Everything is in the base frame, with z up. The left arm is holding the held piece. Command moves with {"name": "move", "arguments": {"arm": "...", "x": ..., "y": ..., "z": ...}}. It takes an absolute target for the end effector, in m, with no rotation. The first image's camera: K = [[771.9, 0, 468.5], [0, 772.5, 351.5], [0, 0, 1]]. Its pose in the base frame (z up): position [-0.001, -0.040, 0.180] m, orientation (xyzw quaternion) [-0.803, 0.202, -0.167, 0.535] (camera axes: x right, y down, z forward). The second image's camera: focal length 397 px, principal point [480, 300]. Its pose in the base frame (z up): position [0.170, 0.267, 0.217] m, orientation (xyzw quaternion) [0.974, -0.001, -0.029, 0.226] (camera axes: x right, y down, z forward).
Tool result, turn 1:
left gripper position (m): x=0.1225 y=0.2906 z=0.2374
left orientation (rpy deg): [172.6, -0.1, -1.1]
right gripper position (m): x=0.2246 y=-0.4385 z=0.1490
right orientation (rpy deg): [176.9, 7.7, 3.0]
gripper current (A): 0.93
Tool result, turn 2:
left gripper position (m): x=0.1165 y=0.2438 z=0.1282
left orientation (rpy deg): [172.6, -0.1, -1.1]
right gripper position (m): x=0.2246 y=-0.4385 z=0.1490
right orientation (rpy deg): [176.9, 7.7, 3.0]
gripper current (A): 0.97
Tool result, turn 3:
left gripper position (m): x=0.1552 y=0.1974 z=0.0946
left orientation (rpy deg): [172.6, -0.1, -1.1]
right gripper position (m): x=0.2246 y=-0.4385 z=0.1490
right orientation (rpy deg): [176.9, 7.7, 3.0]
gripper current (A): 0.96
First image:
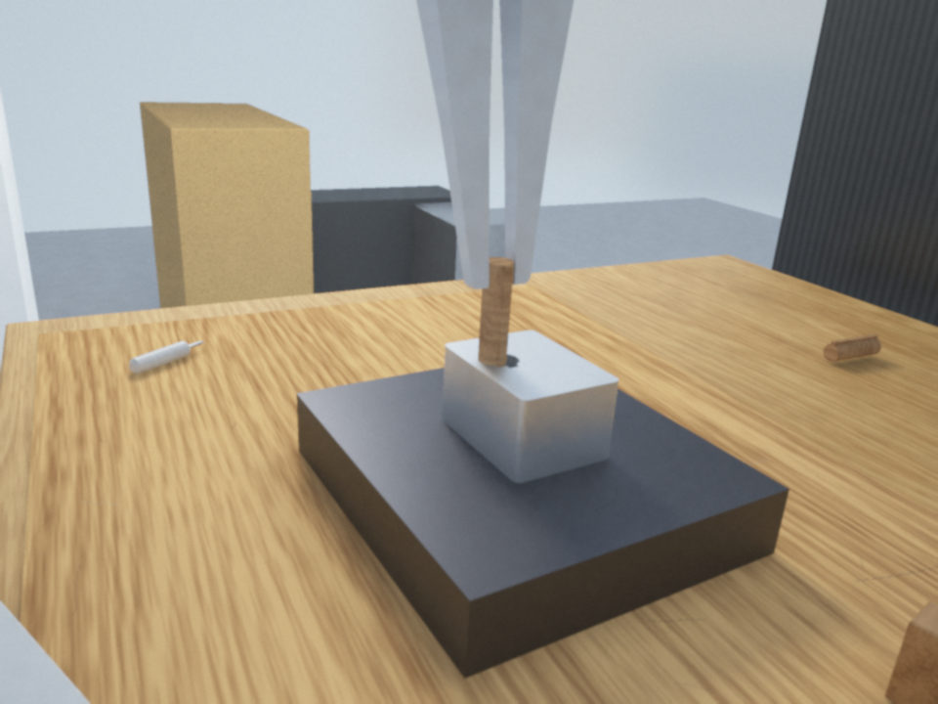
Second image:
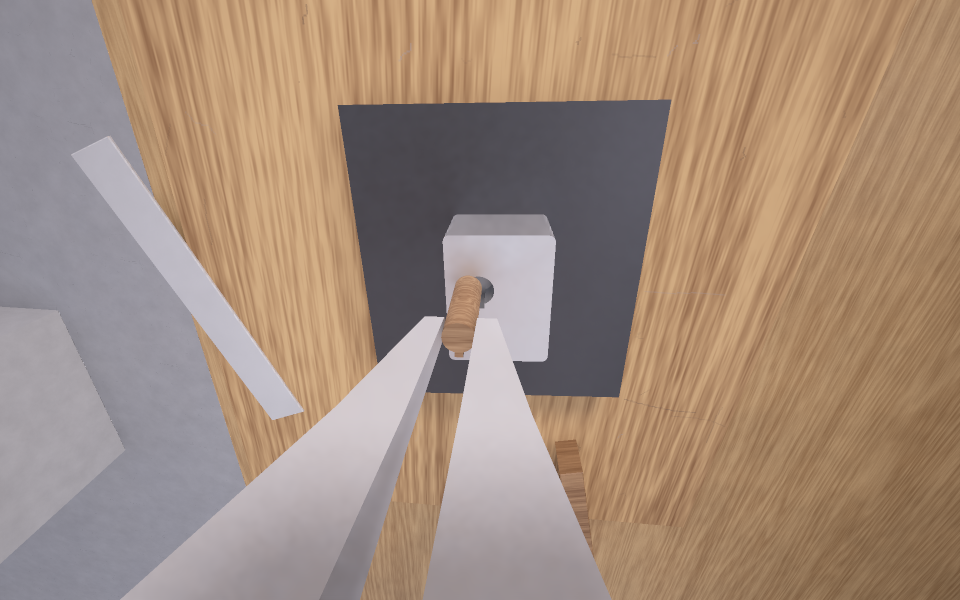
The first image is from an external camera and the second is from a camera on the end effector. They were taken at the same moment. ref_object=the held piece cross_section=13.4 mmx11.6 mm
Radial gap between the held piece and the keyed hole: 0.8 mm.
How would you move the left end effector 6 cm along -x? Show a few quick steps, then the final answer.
Now at x=0.1552 y=0.1974 z=0.0946
Move by x=-0.0600 y=0.0000 z=0.0000
x: 0.1552 - 0.0600 = 0.0952
y: 0.1974 + 0.0000 = 0.1974
z: 0.0946 + 0.0000 = 0.0946
Answer: {"name": "move", "arguments": {"arm": "left", "x": 0.0952, "y": 0.1974, "z": 0.0946}}
